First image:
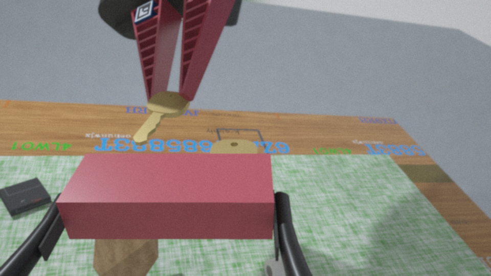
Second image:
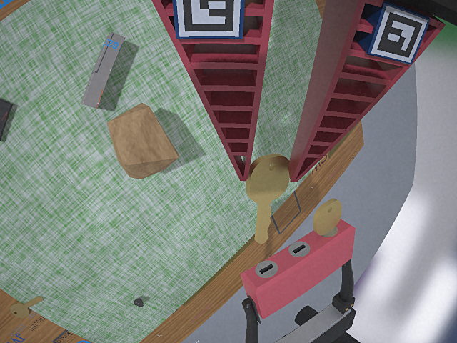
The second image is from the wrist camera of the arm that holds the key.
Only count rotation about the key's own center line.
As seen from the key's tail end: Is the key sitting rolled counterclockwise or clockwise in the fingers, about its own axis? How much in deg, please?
27.2 degrees counterclockwise

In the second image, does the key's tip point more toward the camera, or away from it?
away
